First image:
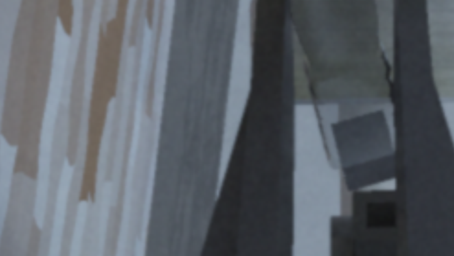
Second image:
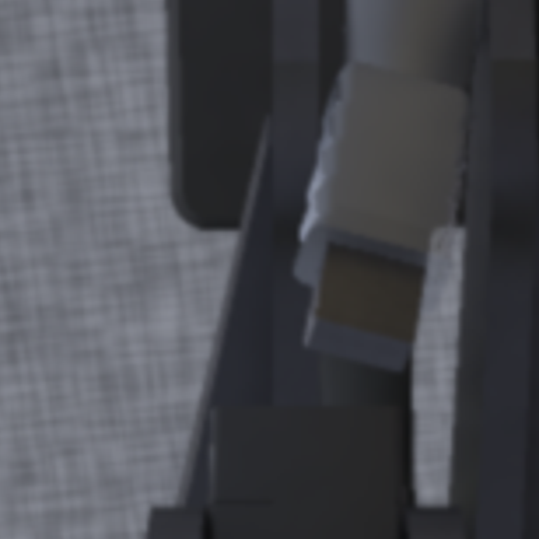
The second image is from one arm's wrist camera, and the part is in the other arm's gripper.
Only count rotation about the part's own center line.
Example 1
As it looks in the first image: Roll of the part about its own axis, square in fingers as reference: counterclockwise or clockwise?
counterclockwise
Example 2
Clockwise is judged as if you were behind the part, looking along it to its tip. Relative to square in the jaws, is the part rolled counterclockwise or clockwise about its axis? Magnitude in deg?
13.6 degrees counterclockwise
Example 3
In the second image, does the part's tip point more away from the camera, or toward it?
toward
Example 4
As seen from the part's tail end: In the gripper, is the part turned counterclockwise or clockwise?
counterclockwise
